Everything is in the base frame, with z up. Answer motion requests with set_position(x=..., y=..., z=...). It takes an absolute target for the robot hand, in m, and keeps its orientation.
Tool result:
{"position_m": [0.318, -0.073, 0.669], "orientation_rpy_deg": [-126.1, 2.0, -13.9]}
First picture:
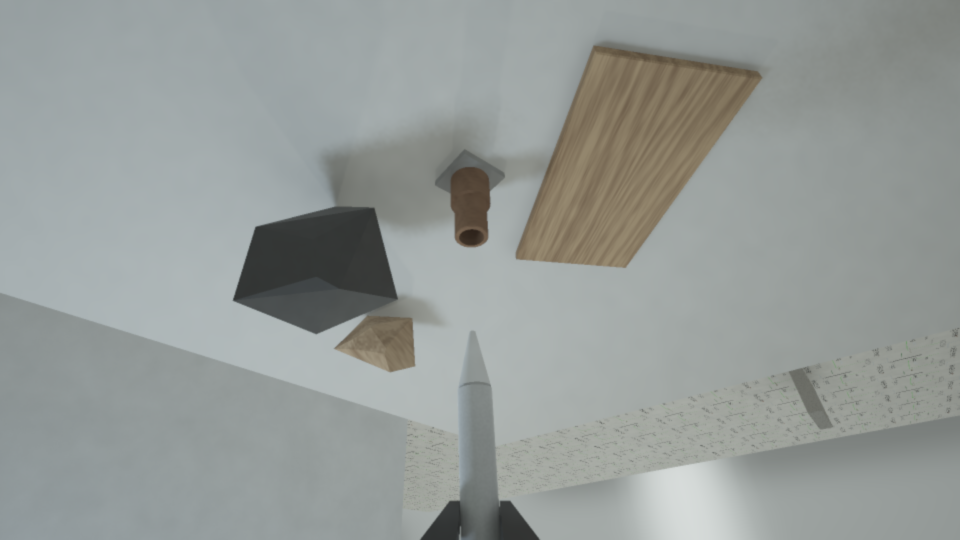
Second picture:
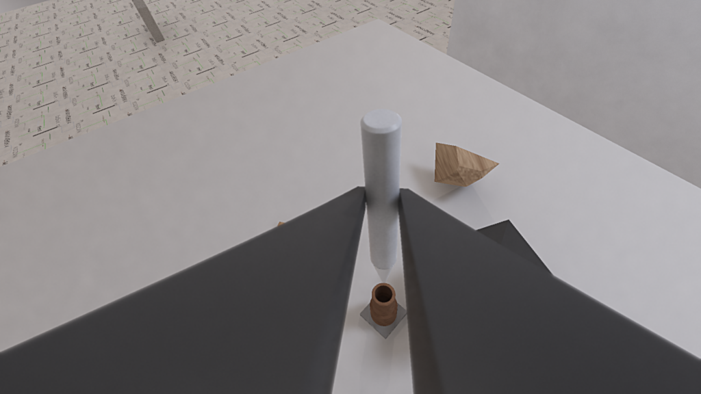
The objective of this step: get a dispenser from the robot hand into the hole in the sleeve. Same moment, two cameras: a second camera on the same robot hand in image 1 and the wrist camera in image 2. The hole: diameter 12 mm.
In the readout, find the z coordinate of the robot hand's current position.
0.669 m
